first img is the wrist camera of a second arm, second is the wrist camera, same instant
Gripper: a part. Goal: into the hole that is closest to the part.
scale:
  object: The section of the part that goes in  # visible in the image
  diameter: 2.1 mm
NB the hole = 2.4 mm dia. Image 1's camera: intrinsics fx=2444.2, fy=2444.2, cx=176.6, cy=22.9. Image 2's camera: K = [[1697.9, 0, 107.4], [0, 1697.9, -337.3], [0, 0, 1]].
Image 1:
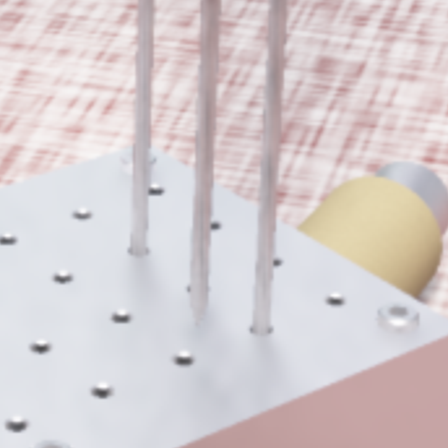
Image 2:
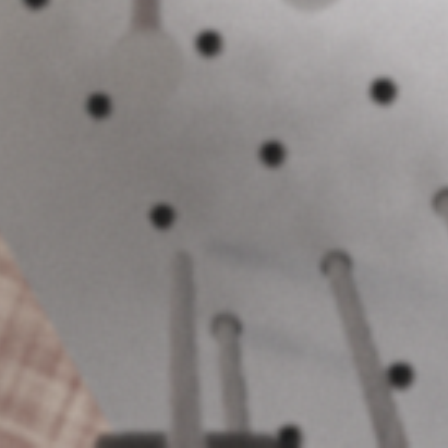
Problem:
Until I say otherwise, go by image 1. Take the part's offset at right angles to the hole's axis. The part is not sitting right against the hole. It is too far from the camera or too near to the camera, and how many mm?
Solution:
Too far from the camera, by 1.9 mm.

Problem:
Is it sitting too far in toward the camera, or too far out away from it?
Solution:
Too far out away from it

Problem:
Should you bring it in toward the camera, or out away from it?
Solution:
In toward the camera

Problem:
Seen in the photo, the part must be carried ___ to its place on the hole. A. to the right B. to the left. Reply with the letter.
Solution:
B

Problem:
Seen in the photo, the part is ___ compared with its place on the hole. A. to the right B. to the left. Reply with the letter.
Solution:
A
